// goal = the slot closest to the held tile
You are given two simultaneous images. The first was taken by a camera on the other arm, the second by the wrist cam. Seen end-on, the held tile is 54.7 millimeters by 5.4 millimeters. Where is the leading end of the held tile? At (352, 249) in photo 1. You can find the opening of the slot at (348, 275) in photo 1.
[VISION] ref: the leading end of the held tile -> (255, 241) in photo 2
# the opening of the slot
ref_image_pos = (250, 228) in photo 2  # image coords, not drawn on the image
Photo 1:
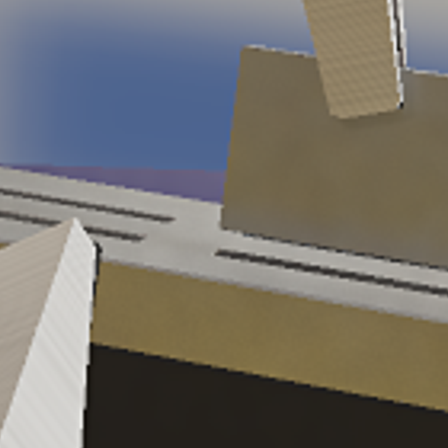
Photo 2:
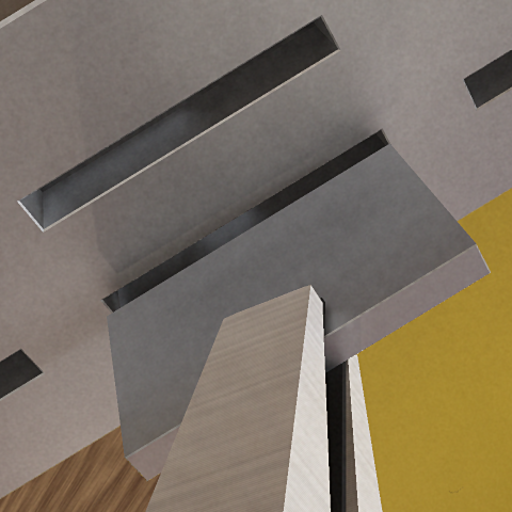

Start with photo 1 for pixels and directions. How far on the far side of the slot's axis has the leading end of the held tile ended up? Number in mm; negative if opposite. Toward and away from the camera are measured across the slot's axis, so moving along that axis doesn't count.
0.3

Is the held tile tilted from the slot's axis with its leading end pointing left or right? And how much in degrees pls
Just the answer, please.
0°

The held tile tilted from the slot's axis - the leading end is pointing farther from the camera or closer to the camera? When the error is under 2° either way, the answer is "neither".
neither
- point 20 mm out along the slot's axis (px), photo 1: (363, 177)
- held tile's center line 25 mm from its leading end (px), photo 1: (371, 125)
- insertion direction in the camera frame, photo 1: [-0.12, 0.95, 0.30]
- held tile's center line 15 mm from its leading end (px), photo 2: (275, 285)
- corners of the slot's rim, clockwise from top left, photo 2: (102, 300), (381, 130), (396, 158), (123, 324)
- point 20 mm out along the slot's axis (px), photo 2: (276, 286)
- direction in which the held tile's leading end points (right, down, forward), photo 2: [-0.28, -0.47, 0.84]
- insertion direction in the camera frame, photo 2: [-0.28, -0.47, 0.84]
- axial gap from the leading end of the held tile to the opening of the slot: 5.3 mm
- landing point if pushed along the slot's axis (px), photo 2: (249, 227)
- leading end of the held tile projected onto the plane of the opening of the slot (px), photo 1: (348, 274)

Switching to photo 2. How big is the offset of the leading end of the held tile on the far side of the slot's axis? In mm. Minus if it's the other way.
-0.3
